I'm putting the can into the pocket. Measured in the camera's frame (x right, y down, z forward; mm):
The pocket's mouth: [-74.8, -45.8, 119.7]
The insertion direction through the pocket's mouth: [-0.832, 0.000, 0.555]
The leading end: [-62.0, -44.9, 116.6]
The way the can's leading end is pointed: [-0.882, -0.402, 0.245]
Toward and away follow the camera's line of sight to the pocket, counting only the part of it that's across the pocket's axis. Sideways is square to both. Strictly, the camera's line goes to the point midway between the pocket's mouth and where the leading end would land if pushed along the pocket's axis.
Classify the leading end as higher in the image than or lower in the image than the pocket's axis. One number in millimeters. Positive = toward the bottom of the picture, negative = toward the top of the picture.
3.4

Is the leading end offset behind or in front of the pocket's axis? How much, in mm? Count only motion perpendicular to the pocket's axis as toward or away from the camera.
behind, 3.1 mm

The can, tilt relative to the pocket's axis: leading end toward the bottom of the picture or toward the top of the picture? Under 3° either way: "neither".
up
